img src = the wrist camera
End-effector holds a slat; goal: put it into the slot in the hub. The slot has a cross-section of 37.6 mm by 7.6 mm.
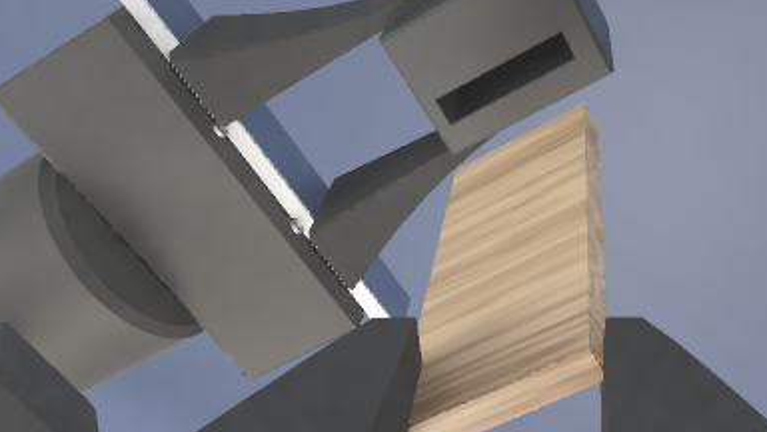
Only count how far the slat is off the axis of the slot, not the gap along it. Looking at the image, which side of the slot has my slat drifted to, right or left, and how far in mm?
Right, 8 mm

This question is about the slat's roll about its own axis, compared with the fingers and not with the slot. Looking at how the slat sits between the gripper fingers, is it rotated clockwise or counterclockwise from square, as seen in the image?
Counterclockwise

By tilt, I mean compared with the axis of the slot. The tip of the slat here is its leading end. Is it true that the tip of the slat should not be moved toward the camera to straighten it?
Yes

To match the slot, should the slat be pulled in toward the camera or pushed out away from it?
Pulled in
